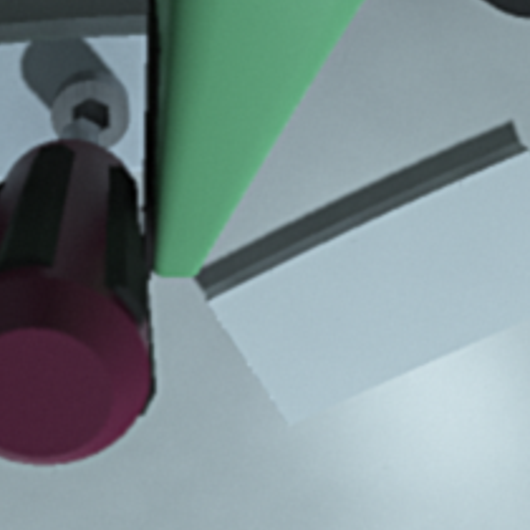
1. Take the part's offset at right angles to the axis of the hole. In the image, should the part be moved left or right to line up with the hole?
Right

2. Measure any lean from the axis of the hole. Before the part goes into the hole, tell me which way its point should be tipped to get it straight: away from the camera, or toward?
Toward

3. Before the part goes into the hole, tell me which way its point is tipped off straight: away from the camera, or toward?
Away

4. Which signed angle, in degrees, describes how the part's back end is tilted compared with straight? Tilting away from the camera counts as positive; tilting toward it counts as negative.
-5°
